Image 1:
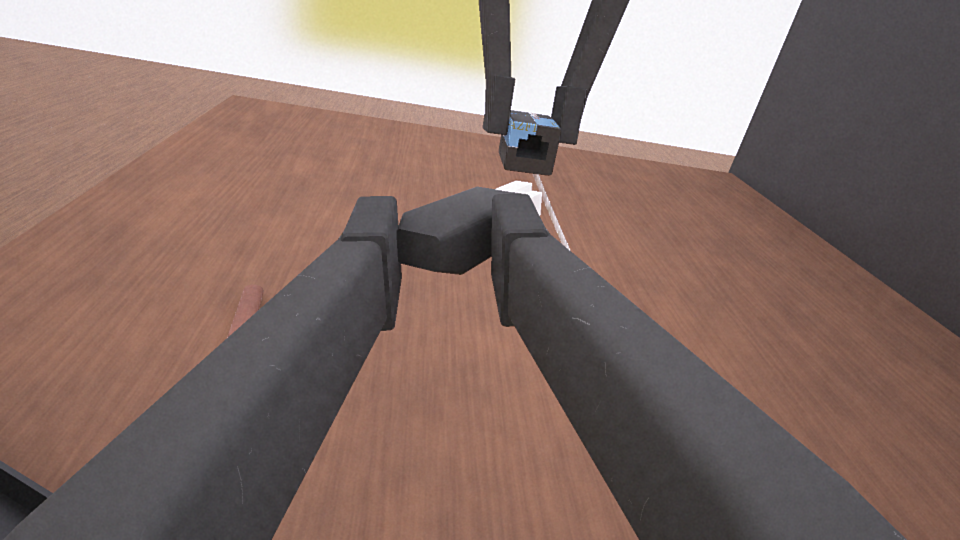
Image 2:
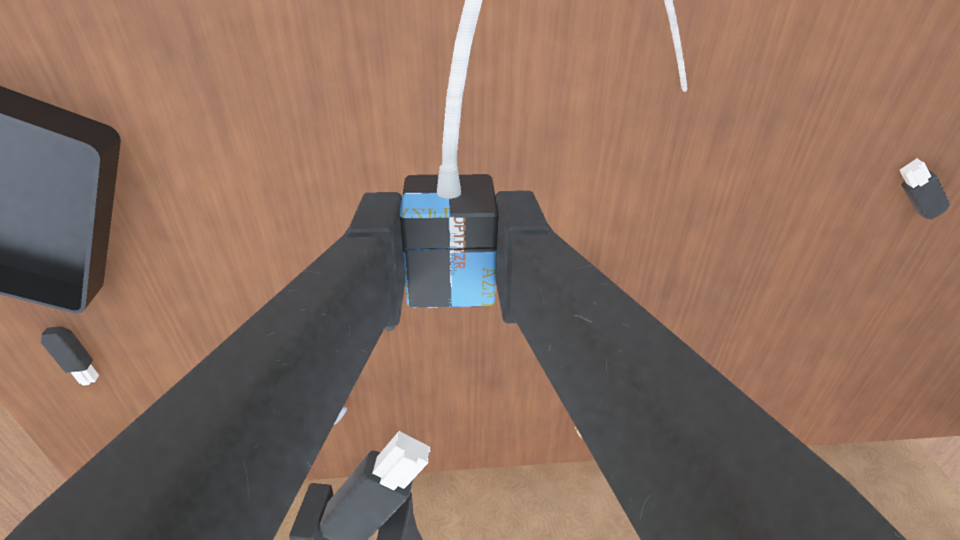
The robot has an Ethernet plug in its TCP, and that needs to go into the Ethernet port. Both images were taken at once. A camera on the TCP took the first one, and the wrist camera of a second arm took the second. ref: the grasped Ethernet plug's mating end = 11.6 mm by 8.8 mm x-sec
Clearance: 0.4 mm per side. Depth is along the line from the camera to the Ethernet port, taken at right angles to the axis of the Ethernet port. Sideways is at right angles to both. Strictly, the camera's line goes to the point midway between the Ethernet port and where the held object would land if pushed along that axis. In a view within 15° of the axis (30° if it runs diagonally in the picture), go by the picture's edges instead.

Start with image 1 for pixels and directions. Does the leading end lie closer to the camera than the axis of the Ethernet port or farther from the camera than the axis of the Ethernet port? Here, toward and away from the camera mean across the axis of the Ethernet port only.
Closer
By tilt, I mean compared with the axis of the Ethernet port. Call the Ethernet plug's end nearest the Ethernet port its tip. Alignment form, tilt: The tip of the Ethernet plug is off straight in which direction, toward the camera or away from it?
The tip is off straight by 22° away from the camera.
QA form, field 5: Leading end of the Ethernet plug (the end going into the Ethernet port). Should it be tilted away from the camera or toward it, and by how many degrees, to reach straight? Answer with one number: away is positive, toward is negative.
-22°
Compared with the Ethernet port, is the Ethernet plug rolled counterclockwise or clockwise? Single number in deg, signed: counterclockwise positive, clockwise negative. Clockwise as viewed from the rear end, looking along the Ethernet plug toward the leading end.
8
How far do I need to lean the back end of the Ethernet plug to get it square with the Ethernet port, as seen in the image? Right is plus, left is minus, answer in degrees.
25°
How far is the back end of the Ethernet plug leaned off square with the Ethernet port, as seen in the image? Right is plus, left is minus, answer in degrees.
-25°
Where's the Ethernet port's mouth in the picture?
[532, 149]
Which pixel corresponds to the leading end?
[523, 200]
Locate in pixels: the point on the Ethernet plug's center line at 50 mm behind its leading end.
[425, 246]
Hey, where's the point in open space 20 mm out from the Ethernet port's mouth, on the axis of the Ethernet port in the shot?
[540, 164]
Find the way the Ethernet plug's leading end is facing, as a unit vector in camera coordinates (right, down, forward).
[0.48, -0.30, 0.82]
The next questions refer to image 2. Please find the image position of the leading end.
[413, 446]
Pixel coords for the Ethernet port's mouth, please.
[450, 282]
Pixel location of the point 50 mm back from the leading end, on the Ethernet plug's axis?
[341, 527]
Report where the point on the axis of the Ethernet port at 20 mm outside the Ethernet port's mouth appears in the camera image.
[451, 342]
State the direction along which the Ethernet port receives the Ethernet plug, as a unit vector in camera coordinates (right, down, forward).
[0.02, -0.82, -0.58]
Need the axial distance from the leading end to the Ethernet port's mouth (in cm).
6.4 cm
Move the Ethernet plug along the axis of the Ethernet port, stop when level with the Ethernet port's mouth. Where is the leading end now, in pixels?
[398, 284]
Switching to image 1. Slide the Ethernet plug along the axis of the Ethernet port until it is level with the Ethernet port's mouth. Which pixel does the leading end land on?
[501, 144]
